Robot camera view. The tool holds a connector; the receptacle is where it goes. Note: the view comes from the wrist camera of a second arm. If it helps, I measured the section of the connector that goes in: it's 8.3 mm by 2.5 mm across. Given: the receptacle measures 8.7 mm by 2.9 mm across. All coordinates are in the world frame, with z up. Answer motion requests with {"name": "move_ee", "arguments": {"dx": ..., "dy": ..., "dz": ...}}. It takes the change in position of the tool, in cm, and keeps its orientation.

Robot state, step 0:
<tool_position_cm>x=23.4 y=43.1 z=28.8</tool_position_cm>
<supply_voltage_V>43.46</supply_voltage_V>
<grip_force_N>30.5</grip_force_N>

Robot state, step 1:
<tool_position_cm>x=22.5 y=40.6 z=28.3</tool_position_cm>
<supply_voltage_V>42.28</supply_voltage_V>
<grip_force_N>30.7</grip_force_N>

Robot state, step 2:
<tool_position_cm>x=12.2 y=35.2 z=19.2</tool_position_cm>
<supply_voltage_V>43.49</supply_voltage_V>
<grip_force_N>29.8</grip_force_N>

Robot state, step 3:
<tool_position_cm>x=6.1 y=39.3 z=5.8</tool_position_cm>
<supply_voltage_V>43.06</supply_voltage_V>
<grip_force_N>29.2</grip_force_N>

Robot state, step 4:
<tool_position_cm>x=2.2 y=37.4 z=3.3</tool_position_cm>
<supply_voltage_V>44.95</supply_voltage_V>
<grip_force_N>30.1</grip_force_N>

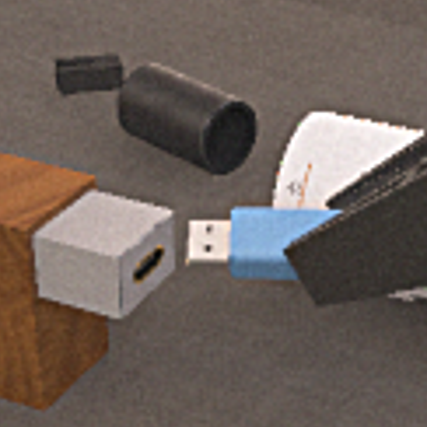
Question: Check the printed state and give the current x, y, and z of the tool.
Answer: x=2.2 y=37.4 z=3.3

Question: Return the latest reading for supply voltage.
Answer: 44.95 V
